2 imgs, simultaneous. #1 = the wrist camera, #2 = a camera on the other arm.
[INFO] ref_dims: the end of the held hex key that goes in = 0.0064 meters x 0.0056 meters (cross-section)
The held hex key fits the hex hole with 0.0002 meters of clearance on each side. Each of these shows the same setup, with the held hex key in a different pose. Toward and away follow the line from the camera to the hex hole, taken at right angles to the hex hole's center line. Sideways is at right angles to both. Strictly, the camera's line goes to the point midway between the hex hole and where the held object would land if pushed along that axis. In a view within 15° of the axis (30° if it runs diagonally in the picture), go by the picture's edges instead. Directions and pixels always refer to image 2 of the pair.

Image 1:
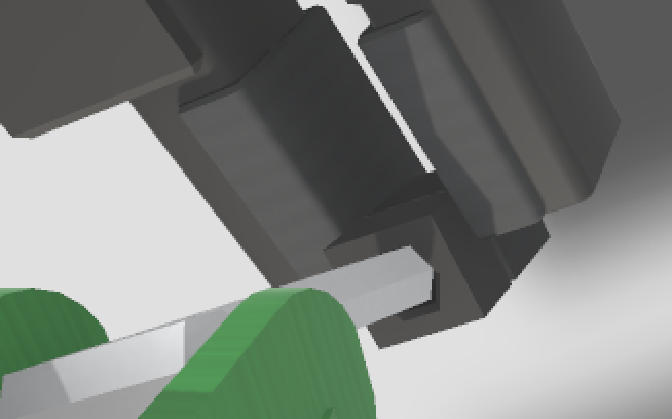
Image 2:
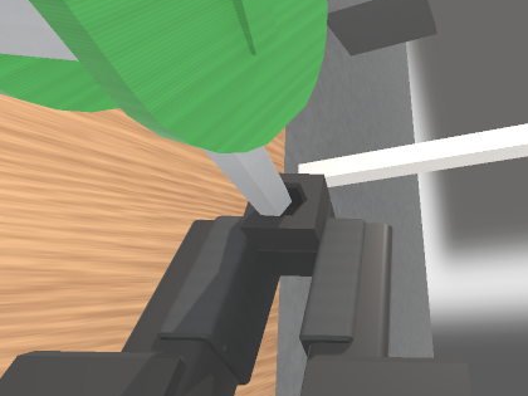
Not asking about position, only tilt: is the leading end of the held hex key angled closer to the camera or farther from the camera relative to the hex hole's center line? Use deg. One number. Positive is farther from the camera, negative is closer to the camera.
14
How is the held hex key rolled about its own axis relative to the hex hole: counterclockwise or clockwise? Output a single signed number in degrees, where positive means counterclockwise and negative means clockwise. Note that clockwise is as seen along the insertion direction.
0
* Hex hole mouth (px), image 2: (284, 199)
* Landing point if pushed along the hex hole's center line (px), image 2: (275, 203)

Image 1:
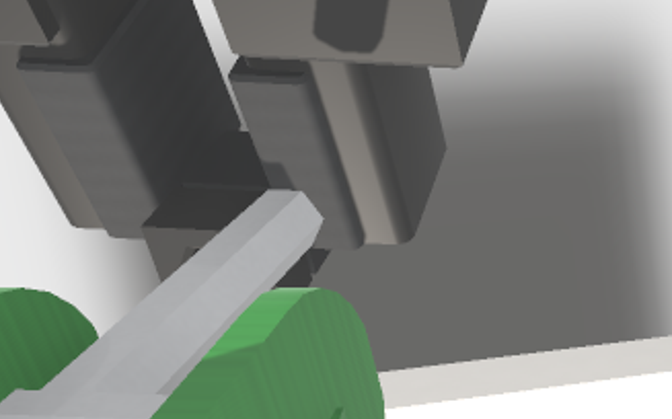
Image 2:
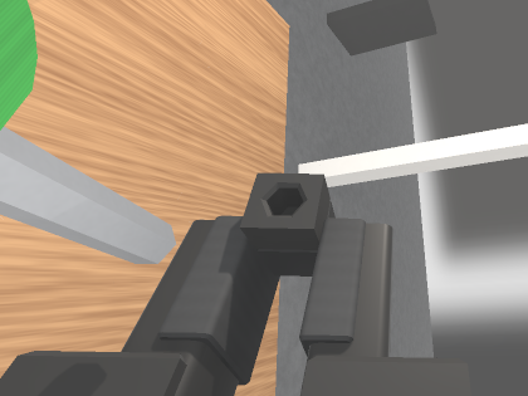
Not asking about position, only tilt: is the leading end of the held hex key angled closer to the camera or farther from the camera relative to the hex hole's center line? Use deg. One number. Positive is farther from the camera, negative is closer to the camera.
6
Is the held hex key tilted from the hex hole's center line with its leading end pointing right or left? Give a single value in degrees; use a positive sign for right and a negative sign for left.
7
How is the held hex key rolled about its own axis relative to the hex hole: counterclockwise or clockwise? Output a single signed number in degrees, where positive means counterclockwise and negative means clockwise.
0
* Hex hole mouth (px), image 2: (284, 199)
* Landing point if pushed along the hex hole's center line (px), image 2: (179, 264)

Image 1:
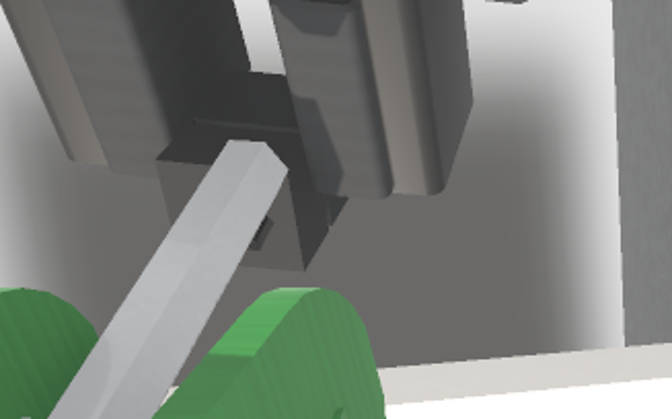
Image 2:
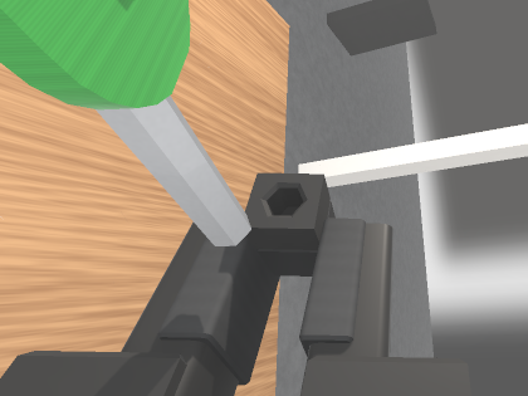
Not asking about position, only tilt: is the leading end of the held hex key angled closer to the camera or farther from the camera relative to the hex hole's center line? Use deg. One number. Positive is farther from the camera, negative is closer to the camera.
-4
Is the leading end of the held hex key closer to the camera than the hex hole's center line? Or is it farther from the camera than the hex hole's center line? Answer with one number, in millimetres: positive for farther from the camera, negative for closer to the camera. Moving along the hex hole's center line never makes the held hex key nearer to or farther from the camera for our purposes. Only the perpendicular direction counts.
-3.6
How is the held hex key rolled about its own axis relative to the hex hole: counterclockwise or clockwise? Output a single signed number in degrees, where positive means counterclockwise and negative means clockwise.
1
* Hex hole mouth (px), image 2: (284, 199)
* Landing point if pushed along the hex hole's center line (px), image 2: (241, 243)
